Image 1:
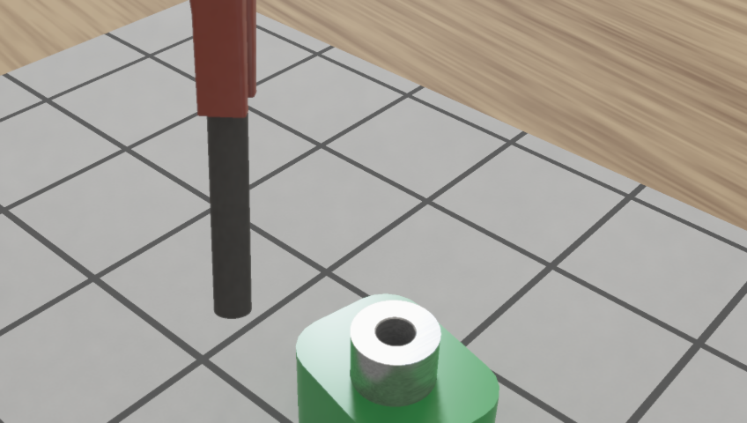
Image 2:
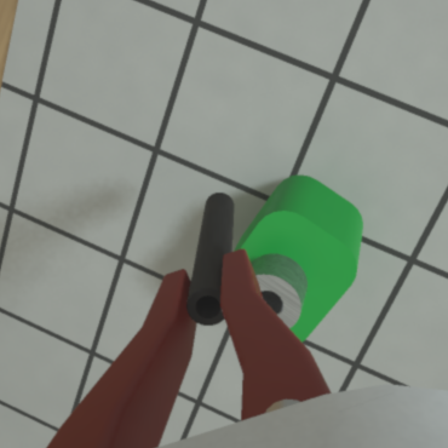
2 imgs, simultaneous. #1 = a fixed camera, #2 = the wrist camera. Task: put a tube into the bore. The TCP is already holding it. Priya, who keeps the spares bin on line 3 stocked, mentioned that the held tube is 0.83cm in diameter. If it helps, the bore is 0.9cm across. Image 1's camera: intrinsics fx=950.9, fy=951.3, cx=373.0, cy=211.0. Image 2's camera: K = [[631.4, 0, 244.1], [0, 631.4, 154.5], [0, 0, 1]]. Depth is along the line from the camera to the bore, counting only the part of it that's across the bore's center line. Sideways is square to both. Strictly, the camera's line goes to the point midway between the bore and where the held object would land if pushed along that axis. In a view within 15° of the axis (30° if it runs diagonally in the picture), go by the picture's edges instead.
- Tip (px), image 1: (232, 309)
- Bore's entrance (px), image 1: (395, 331)
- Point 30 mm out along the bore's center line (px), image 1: (401, 227)
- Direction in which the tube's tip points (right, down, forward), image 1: [-0.03, 0.92, 0.40]
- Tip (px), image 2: (219, 206)
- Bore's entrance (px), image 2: (268, 304)
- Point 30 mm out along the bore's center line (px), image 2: (245, 365)
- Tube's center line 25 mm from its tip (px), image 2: (215, 239)
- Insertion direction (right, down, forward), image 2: [0.23, -0.32, 0.92]
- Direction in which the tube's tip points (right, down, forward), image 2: [0.00, -0.25, 0.97]
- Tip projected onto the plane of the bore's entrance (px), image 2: (225, 198)
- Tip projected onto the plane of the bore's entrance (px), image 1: (234, 328)
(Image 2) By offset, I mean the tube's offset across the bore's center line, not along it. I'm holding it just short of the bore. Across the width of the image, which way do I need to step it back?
To the right.
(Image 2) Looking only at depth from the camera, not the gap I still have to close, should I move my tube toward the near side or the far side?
Toward the far side.
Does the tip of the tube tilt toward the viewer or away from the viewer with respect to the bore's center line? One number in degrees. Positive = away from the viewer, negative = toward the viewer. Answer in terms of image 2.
10
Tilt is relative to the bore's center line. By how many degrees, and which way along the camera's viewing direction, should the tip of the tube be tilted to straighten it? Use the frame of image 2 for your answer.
10° toward the camera
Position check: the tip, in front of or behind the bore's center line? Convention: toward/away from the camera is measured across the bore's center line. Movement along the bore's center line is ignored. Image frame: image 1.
Behind
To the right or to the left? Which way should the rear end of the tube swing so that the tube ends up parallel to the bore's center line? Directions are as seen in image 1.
Left
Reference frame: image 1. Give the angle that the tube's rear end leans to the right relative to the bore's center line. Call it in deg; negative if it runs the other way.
2
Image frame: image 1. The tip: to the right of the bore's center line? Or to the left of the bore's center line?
Left
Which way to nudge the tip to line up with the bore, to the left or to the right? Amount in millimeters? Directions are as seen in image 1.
36.3 mm right
